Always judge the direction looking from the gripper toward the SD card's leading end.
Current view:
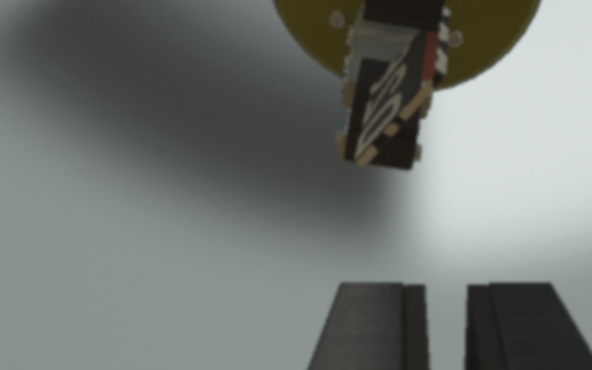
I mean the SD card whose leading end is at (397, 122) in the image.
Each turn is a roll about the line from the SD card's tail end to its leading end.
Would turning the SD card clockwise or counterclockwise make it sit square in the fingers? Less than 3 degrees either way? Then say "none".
Clockwise
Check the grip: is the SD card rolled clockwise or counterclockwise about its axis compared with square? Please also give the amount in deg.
Counterclockwise, 28.6 degrees
